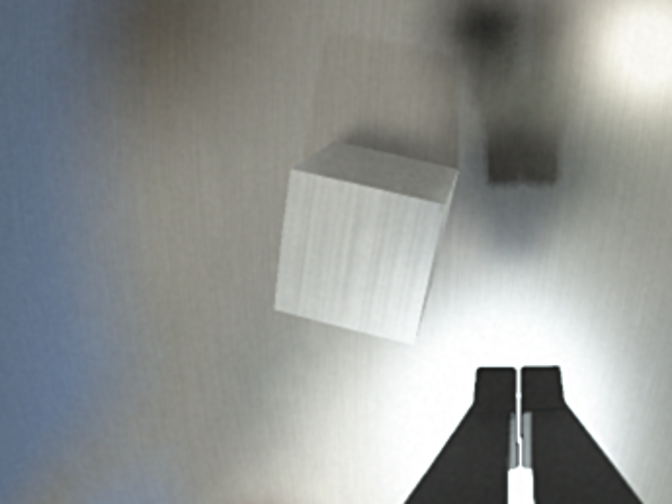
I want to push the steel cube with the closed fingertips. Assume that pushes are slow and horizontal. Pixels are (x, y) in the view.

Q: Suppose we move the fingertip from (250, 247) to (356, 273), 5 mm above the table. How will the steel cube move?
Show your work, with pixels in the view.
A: In the view, it goes mostly right.
The center of mass is at (369, 235). Projected to the push's height, it's at (379, 220).
The push's line passes below the center of mass.
Pushing right, below the center of mass, turns it counterclockwise.
Answer: It slides, and turns counterclockwise by about 45° (seen from above).
